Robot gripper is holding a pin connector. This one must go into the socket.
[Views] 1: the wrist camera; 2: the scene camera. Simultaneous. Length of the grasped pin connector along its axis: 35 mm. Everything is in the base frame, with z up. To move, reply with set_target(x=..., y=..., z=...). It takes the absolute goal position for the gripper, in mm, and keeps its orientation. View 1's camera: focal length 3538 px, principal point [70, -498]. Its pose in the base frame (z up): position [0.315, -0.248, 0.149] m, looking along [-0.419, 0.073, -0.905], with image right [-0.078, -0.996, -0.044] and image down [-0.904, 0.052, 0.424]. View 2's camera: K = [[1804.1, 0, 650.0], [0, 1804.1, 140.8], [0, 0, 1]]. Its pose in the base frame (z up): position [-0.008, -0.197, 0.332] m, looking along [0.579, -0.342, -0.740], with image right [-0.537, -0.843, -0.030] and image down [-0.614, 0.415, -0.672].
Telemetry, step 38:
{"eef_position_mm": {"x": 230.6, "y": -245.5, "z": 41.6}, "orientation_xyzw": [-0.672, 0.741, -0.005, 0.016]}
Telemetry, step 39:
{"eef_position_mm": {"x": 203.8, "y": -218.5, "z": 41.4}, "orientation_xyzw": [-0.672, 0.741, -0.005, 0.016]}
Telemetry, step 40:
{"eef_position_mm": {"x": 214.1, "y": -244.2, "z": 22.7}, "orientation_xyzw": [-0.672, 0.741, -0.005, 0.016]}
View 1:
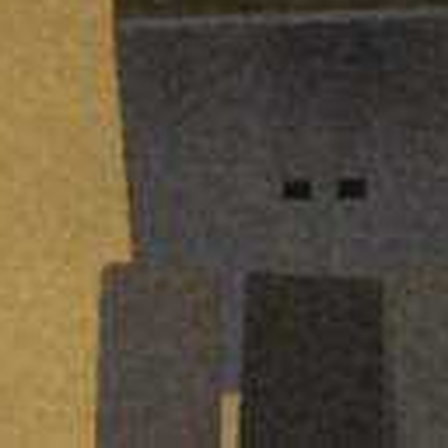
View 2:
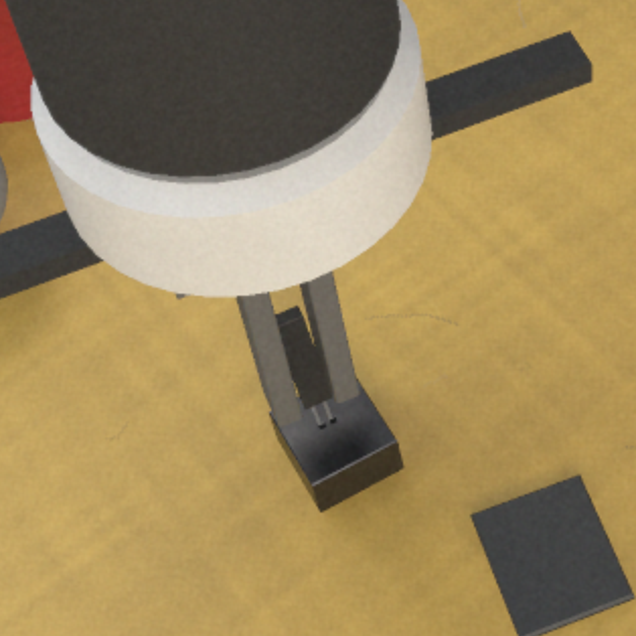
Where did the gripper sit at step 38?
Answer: {"x": 230.6, "y": -245.5, "z": 41.6}
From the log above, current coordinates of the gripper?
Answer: {"x": 214.1, "y": -244.2, "z": 22.7}
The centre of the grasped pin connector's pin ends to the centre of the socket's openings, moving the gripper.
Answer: set_target(x=214.1, y=-244.7, z=21.3)
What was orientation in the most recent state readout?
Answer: [-0.672, 0.741, -0.005, 0.016]
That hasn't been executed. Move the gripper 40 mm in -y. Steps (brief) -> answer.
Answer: Now at {"x": 214.1, "y": -244.2, "z": 22.7}
Move by {"x": 0.0, "y": -40.0, "z": 0.0}
x: 214.1 + 0.0 = 214.1
y: -244.2 - 40.0 = -284.2
z: 22.7 + 0.0 = 22.7
Final answer: set_target(x=214.1, y=-284.2, z=22.7)
